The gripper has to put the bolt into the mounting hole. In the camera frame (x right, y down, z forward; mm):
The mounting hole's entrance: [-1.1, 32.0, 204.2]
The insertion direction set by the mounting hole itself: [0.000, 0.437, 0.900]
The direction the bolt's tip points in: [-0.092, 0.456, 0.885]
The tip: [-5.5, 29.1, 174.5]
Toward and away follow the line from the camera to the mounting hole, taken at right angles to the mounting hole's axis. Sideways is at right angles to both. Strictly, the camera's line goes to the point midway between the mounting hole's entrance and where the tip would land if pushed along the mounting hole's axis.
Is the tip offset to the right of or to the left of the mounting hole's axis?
Left
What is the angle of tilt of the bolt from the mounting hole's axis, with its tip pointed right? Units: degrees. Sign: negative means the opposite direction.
-5
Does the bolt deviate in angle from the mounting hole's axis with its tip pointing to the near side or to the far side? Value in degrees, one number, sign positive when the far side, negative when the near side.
-1
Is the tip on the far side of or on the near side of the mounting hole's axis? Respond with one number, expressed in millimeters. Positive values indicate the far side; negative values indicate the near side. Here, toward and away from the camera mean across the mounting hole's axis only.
-10.1
